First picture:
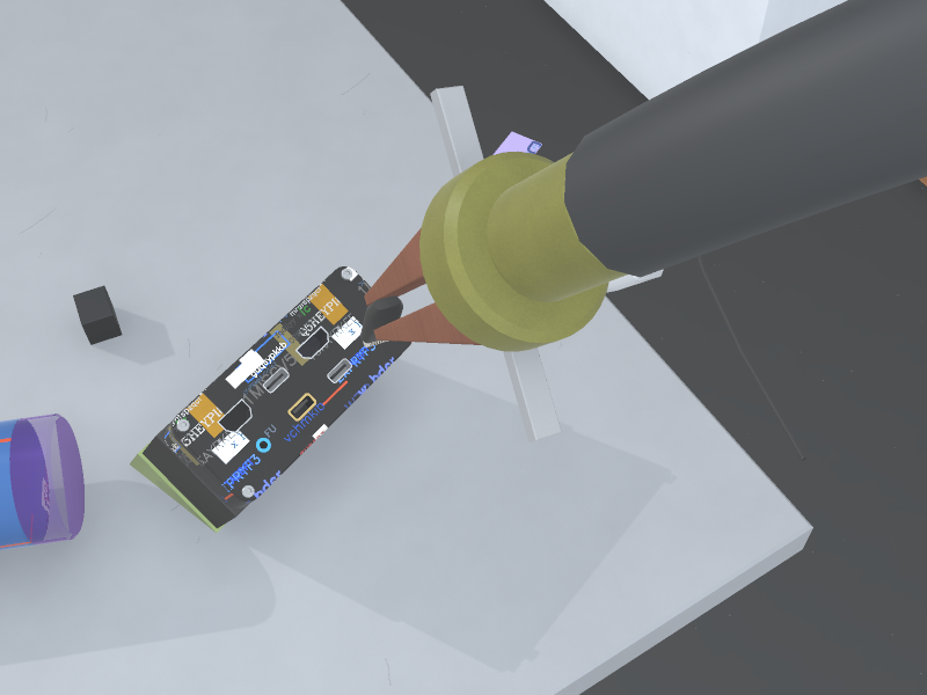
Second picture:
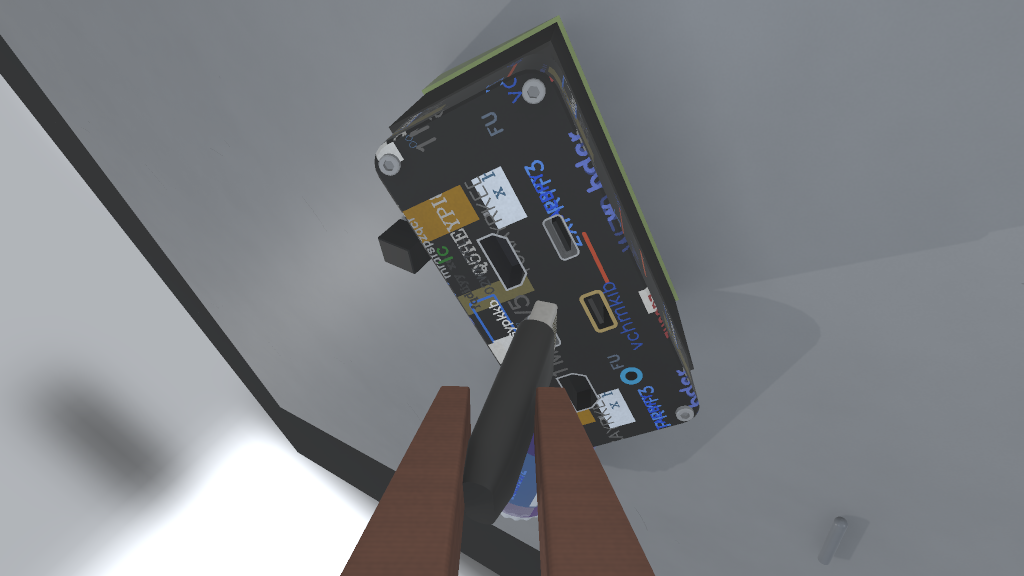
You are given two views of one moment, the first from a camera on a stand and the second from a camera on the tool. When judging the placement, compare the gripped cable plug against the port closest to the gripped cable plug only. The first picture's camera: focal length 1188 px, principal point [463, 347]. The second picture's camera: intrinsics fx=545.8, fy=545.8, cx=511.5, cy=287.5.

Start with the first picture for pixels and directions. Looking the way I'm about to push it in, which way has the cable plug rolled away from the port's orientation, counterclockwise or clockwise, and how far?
Clockwise, 27.9°.

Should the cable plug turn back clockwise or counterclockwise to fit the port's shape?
counterclockwise

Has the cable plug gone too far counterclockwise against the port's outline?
No

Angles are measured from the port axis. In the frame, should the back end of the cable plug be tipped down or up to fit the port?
down

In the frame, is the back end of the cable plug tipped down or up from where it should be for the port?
up

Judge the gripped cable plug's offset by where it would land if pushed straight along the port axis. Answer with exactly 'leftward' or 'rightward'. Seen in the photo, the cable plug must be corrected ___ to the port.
leftward

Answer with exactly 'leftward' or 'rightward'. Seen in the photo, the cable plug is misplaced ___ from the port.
rightward

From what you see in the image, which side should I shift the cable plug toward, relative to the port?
The left

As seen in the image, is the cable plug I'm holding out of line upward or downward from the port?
upward

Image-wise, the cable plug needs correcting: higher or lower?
Lower

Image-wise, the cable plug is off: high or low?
High

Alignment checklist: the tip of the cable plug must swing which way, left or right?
left

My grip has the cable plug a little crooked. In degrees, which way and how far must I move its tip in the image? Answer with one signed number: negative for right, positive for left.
11.7°
